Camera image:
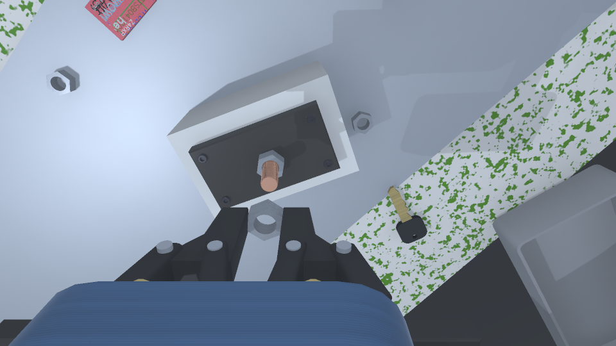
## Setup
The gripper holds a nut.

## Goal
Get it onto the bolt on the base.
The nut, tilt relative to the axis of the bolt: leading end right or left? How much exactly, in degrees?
right, 4°

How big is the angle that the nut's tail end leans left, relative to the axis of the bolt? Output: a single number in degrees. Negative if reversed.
+4

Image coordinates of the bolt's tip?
(269, 184)

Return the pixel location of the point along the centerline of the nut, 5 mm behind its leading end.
(265, 222)

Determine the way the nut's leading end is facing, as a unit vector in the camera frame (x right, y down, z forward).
[0.00, -0.41, 0.91]

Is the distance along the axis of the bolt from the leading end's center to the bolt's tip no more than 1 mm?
no

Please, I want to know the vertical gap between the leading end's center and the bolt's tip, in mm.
25.1 mm

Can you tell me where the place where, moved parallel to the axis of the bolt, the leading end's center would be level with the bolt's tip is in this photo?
(269, 185)
